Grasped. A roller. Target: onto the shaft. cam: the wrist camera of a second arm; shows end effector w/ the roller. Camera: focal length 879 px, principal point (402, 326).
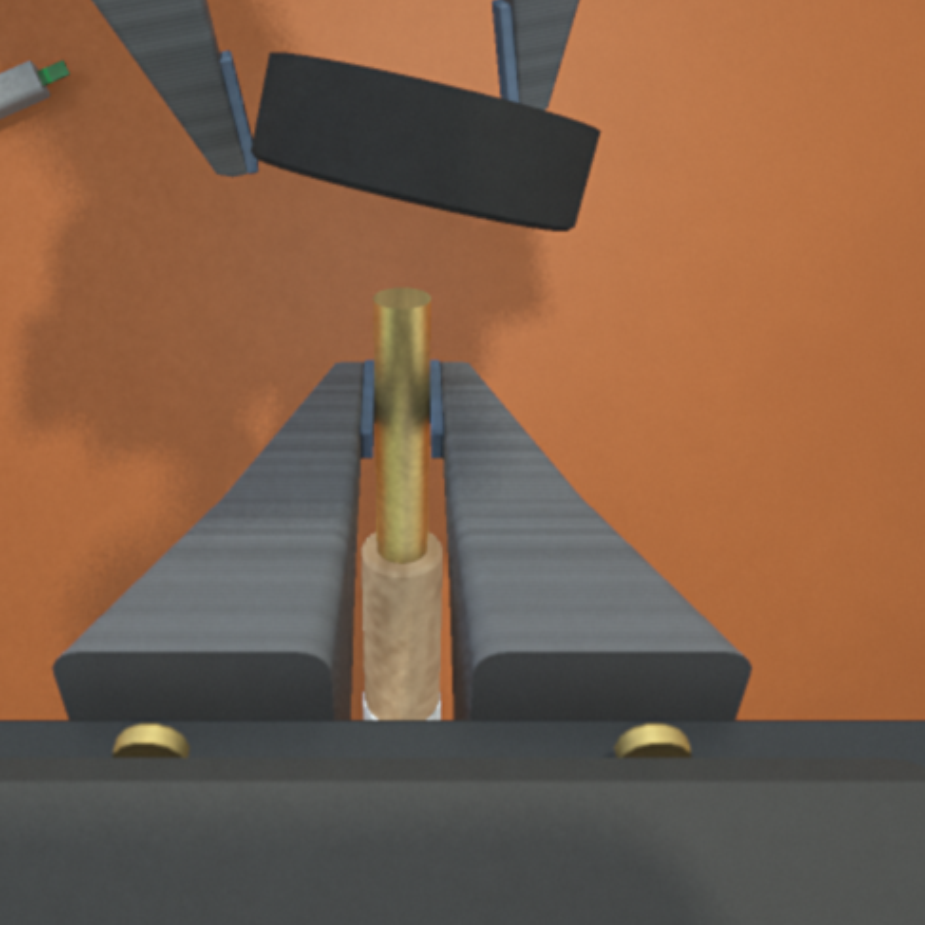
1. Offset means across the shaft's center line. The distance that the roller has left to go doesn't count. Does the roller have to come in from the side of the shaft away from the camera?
Yes
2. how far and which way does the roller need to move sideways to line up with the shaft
1.3 mm left
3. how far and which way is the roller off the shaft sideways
1.3 mm right
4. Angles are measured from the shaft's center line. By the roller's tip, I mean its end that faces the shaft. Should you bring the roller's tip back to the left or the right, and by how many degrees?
The right, 12.9°
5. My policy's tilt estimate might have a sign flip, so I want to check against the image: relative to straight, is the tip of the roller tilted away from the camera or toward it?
The tip is tilted toward the camera.
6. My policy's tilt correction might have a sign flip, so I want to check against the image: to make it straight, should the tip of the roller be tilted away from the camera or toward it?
The tip should be tilted away from the camera.
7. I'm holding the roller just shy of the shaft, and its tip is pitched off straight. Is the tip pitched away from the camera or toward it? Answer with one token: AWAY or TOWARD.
TOWARD
